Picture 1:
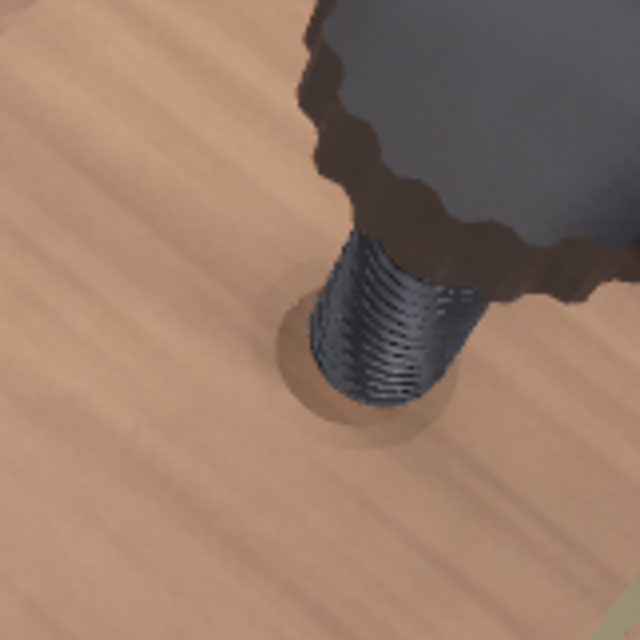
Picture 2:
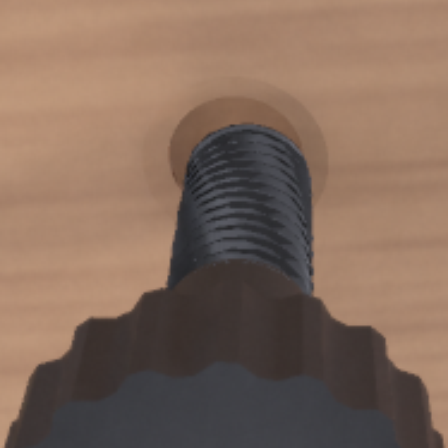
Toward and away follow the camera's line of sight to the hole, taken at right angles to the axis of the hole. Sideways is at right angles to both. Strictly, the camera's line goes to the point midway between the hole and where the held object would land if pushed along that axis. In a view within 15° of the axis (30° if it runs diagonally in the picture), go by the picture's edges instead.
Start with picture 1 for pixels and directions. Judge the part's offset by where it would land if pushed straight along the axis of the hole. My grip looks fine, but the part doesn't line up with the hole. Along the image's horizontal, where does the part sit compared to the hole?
To the right of it.
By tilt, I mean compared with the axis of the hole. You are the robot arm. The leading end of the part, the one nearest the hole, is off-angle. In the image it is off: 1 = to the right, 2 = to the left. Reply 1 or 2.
2
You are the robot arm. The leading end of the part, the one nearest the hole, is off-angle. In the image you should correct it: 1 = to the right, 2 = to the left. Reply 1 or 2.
1
